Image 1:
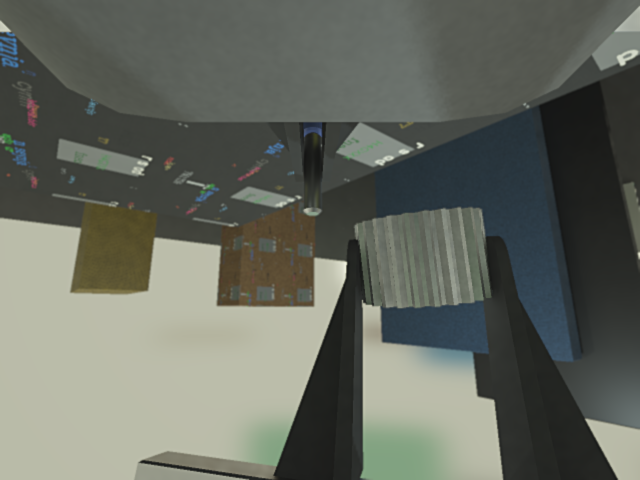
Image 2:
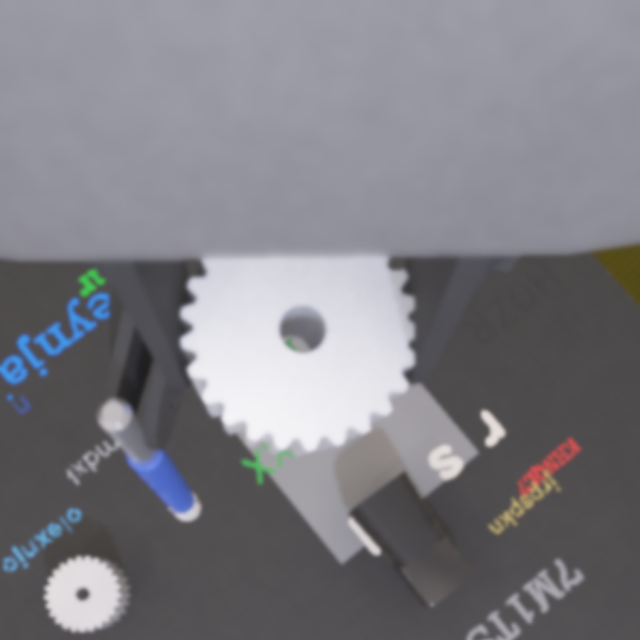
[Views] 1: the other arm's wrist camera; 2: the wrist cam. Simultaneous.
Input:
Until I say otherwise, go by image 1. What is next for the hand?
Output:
Swing the gripped gear's back end 4° left and 11° to the near side, pivoting on its leading end. Shift the gripped gear 26.4 mm left and 9.1 mm to the far side. Then slide it straight on.
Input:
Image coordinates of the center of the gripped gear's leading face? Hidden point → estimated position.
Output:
[414, 218]
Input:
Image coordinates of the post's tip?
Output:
[312, 213]
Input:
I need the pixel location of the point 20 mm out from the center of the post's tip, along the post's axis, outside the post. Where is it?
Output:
[312, 284]
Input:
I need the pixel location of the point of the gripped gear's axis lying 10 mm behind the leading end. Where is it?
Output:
[419, 260]
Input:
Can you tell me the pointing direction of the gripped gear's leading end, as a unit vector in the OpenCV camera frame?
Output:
[-0.10, -0.99, 0.10]
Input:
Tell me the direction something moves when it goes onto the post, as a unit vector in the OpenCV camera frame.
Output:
[0.00, -0.96, 0.28]
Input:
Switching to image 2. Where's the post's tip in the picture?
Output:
[113, 412]
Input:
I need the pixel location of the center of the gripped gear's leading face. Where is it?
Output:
[290, 356]
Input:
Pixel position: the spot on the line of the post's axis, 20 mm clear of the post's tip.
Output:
[76, 365]
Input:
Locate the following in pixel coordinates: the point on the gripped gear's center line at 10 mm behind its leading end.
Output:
[296, 343]
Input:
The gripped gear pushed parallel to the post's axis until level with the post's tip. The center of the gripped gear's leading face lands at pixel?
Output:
[290, 370]
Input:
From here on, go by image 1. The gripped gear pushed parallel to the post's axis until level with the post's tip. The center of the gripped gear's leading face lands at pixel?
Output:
[412, 197]
